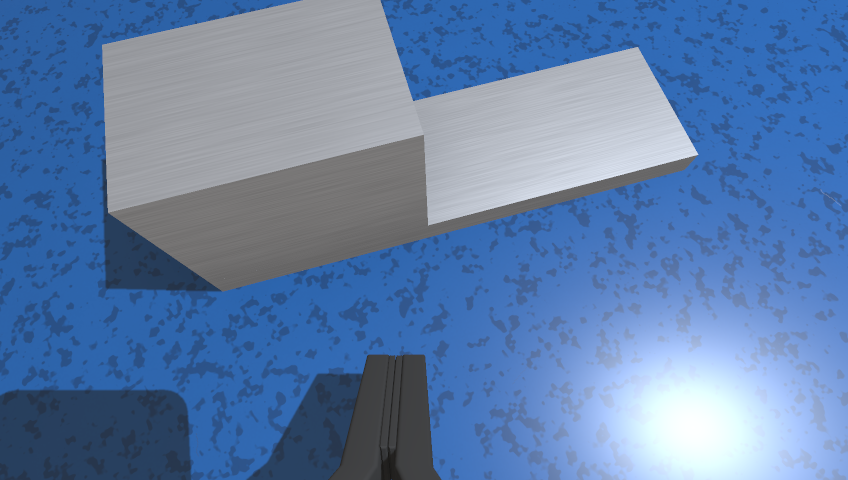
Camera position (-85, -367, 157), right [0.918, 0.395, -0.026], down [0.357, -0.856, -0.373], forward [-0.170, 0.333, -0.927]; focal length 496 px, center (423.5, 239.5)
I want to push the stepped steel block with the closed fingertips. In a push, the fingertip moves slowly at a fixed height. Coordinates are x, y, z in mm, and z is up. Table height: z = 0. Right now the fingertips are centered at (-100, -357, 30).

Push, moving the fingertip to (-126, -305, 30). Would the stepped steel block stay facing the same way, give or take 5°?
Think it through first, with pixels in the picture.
The push goes from (397, 373) to (392, 169).
In the picture, it goes mostly up.
The center of mass is at (342, 152). Projected to the push's height, it's at (339, 144).
The push's line passes right of the center of mass.
Pushing up, right of the center of mass, turns it counterclockwise.
Answer: No

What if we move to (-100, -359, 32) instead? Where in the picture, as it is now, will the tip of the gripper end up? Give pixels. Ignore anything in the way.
(394, 379)
